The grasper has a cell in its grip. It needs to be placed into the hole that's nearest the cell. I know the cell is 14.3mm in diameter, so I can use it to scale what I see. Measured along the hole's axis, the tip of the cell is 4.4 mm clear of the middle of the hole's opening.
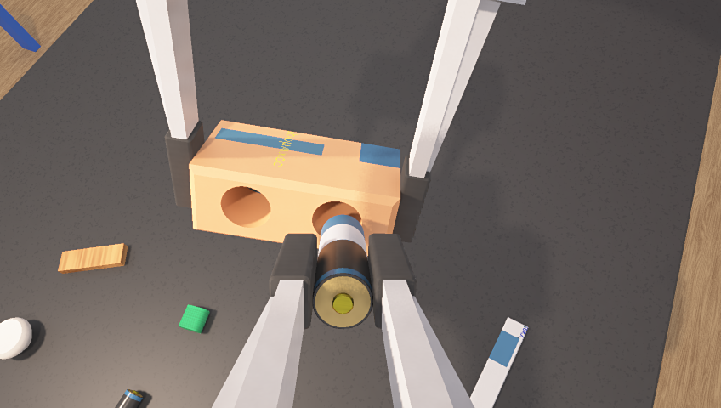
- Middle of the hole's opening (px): (336, 222)
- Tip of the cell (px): (342, 235)
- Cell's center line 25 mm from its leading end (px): (342, 262)
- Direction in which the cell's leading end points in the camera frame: [-0.04, -0.25, 0.97]
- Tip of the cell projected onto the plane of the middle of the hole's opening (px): (343, 227)

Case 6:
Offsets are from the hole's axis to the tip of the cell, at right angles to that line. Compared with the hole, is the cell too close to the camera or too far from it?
Too far

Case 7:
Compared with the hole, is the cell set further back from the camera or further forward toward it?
Further back

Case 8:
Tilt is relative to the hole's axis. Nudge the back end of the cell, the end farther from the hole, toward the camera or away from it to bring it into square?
Away from it

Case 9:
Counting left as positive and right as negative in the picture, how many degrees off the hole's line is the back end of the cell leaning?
-3°

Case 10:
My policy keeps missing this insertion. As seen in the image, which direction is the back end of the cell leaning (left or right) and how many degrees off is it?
Right, 3 degrees
